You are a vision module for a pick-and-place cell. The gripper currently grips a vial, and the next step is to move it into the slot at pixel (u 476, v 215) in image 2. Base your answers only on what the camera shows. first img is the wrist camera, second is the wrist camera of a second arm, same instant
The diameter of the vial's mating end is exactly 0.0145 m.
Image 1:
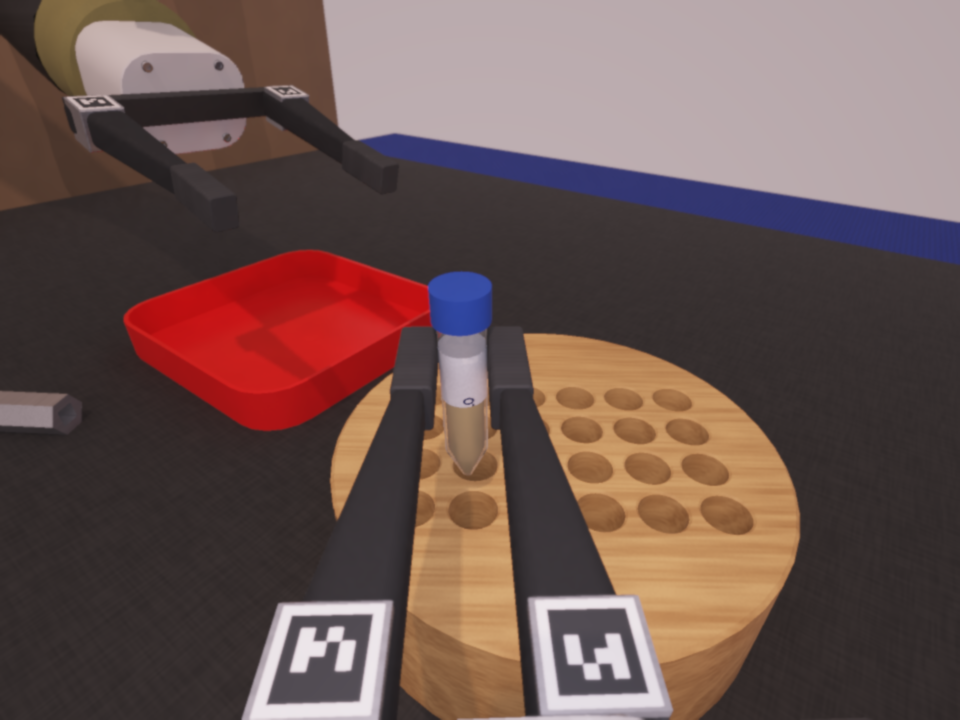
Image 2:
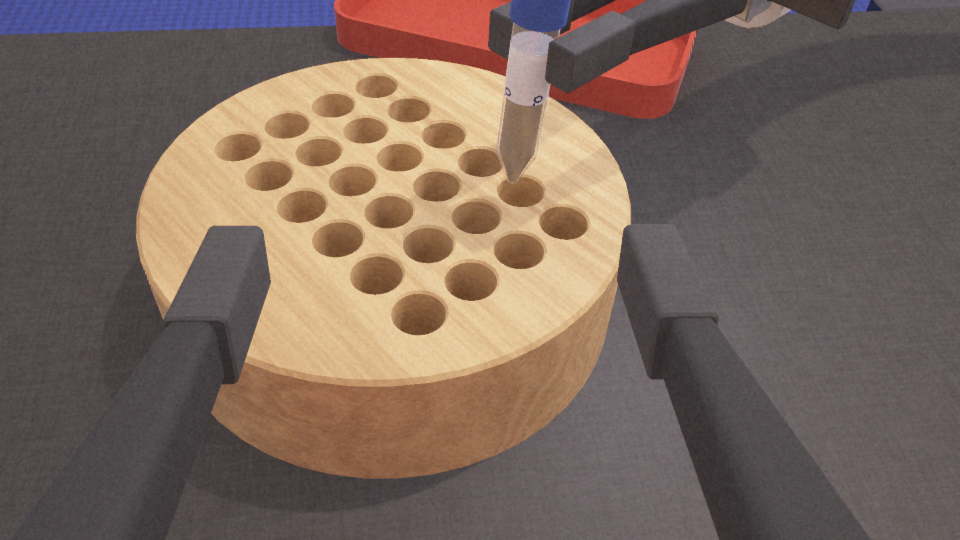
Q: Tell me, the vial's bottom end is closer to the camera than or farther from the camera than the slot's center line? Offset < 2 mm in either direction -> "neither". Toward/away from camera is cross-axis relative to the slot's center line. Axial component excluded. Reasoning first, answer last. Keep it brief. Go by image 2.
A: Image 2: bottom at [512, 180], slot at [476, 215]
Image 1: bottom at [467, 471], slot at [475, 463]
Let g be the gap along the axis, d the offset away from image 2's camera, and s the offset to the right in image 2
s ≈ 12.0 mm
In image 2 it looks 13.2 mm out along the axis: 0.74 g + 0.67 d - 0.02 s = 13.2
In image 1 it looks -2.9 mm out along the axis: 0.72 g - 0.5 d - 0.47 s = -2.9
Solving: g = 10.0 mm, d = 9.0 mm
=> farther
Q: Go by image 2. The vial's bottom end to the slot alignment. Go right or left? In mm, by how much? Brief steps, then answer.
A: Bottom at [512, 180], slot at [476, 215]
Gap along the axis ≈ 10.0 mm
Pushed straight in, it lands at [510, 201]
Its miss has a component of 33.0 px right
Scale that way ≈ 2.75 px/mm
Offset = 33.0 / 2.75 = 12.0 mm
=> left, 12.0 mm
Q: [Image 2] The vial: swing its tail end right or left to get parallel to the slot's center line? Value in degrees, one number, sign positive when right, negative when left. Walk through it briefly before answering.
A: Bottom at [512, 180]
50 mm back along its center line: [531, 56]
If it were straight, that would be at [522, 57]
The difference has a component of 9.2 px right
At about 3.18 px/mm, that's 9.2 / 3.18 = 2.9 mm
Its tail end leans asin(2.9 / 50) = 3° that way, so its bottom points left
=> -3
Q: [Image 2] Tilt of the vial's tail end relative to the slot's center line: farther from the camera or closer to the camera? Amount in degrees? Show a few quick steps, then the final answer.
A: If it were straight, the vial would be seen about 50° from end-on
It's seen about 52° from end-on
Its tail end leans 52 - 50 = 2° farther from the camera, so its bottom points closer to the camera
=> farther, 2°
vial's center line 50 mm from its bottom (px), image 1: [462, 356]
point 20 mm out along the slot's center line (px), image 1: [475, 423]
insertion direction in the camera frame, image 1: [-0.02, 0.85, 0.53]
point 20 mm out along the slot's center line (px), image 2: [478, 172]
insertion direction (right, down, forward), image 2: [-0.04, 0.69, 0.72]
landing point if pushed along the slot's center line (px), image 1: [467, 491]
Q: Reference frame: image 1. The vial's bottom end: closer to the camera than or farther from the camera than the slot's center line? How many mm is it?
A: closer, 14.7 mm
